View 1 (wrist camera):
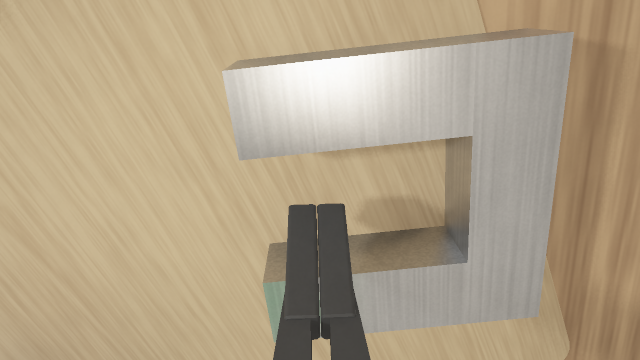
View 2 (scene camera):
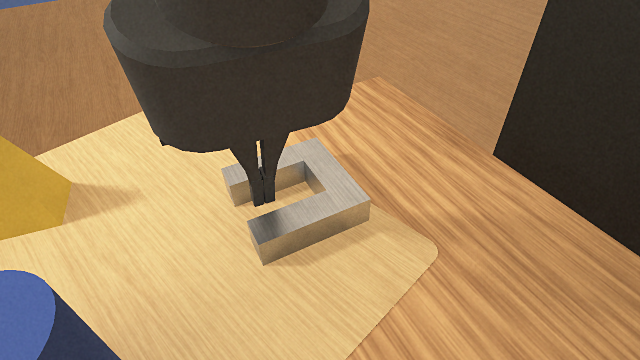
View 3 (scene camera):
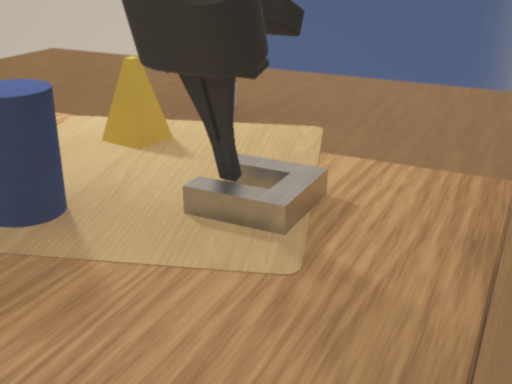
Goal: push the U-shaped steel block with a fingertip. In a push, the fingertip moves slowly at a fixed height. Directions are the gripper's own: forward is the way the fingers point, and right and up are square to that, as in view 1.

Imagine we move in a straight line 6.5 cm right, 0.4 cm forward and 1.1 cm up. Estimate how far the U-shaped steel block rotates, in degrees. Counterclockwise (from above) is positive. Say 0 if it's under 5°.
0
